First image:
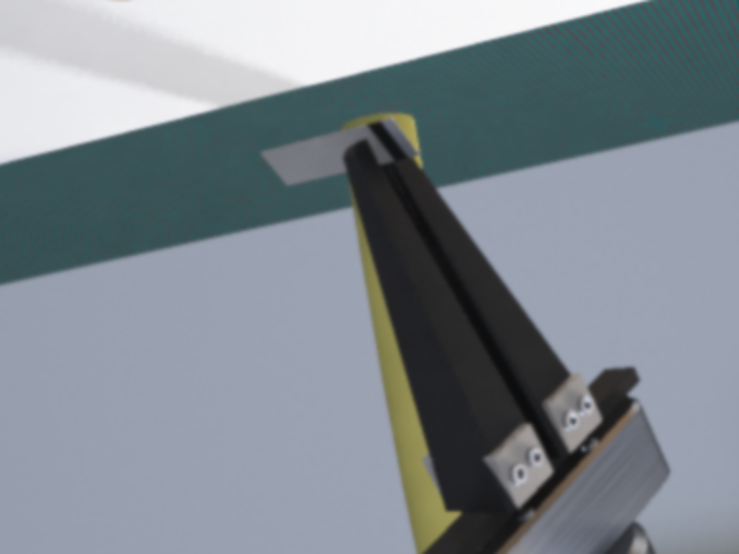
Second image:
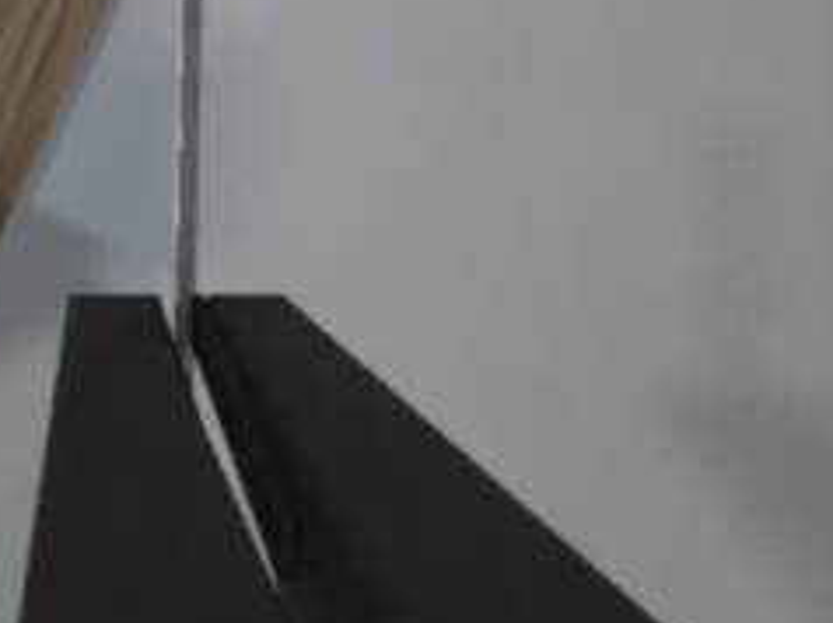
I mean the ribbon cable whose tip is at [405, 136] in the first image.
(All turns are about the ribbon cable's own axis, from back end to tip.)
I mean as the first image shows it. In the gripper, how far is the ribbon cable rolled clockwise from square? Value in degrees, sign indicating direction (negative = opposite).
-15.8
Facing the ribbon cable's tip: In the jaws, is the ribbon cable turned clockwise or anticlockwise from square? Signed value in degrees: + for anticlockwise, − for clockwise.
+15.8
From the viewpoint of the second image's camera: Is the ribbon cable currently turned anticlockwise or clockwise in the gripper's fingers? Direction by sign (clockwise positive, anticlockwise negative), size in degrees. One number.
+15.8
